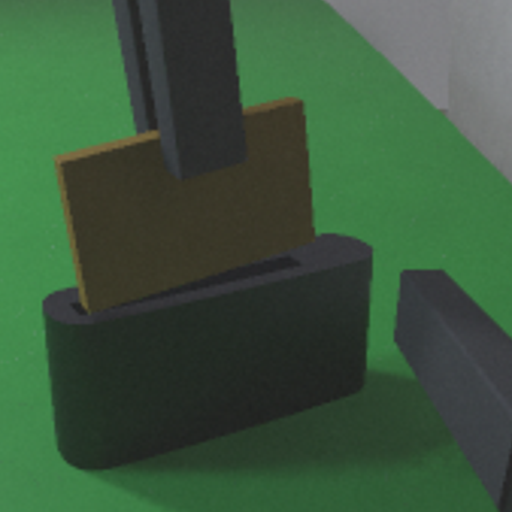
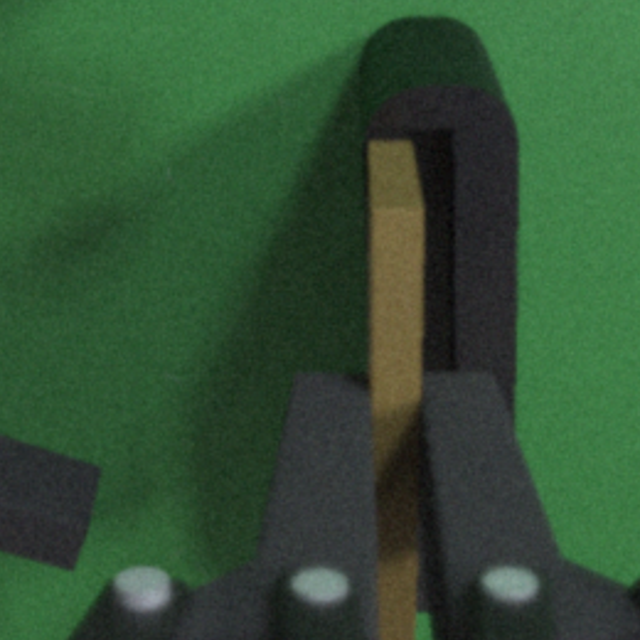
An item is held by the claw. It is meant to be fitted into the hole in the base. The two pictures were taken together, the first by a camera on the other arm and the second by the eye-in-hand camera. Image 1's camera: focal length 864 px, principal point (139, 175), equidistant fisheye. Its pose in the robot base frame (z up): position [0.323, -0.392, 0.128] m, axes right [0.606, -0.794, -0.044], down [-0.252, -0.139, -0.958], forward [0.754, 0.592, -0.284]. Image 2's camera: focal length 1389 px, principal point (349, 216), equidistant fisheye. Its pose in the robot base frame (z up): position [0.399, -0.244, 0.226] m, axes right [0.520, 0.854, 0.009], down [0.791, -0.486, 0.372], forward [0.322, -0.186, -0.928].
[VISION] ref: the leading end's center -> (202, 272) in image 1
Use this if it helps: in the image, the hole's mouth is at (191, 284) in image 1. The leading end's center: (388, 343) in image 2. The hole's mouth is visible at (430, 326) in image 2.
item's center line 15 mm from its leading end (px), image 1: (195, 215)
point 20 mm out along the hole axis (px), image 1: (189, 207)
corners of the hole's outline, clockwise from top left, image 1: (69, 303), (288, 255), (303, 264), (79, 315)
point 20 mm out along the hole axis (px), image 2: (439, 391)
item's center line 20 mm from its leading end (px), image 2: (391, 397)
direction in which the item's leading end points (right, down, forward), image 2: [0.00, -0.27, 0.96]
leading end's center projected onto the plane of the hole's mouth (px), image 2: (387, 326)
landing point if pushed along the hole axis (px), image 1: (203, 293)
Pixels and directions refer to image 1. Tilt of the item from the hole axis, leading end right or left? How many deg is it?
6° right
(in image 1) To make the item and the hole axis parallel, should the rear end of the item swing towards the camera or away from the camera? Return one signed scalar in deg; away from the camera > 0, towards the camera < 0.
3
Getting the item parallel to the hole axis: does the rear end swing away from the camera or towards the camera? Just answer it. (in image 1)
away
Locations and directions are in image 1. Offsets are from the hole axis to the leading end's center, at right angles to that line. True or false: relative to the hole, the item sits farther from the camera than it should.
False
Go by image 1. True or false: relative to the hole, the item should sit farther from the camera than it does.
True
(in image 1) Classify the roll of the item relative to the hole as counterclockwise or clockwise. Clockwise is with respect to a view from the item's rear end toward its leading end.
clockwise
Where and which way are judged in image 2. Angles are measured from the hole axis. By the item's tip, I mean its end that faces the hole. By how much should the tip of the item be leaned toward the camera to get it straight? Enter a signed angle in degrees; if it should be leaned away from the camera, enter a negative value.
6°
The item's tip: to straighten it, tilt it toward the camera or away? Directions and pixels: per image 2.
Toward, by 6°.
